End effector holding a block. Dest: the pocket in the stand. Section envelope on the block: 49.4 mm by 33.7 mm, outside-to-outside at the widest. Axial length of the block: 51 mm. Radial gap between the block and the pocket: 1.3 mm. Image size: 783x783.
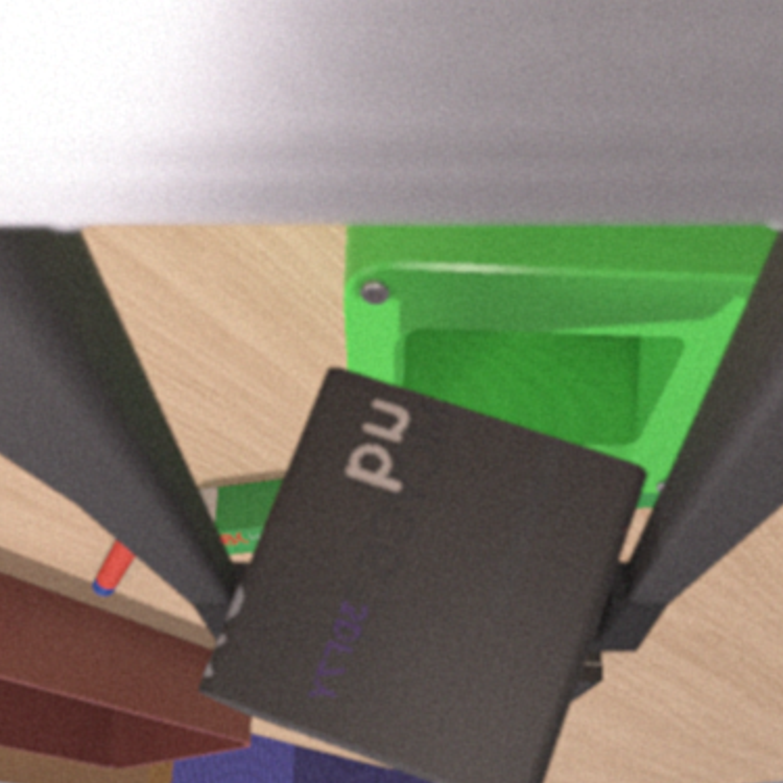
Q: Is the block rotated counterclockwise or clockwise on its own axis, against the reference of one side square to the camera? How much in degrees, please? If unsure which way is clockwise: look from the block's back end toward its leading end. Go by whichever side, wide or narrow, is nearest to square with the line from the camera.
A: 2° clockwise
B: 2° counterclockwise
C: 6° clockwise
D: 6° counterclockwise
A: D
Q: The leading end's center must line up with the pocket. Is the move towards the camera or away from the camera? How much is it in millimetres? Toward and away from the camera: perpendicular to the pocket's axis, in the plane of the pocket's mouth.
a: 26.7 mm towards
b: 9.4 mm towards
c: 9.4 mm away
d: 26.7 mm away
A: d
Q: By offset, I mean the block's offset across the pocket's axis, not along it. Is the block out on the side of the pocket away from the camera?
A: No
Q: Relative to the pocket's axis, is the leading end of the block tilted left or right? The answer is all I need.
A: right
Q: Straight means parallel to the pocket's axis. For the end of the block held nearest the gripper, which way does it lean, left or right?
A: left
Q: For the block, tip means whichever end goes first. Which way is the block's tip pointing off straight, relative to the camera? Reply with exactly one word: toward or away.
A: toward
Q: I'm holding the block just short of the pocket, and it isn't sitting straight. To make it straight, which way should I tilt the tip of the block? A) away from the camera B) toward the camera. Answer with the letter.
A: A
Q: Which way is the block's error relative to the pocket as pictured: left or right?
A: Left
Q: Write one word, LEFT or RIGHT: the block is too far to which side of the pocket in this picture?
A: LEFT
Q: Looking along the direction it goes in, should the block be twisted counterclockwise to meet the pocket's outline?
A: No.
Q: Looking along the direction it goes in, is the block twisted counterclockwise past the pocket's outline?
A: Yes.
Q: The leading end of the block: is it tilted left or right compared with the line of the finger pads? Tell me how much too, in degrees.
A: 20° right
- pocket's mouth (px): (533, 400)
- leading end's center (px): (482, 459)
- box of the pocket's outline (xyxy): [401, 335, 692, 454]
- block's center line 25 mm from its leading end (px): (430, 602)
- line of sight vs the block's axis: 68°
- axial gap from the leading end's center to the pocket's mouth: 29.2 mm
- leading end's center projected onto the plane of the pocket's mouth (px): (479, 311)
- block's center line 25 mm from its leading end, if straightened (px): (485, 603)
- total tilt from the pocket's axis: 22°
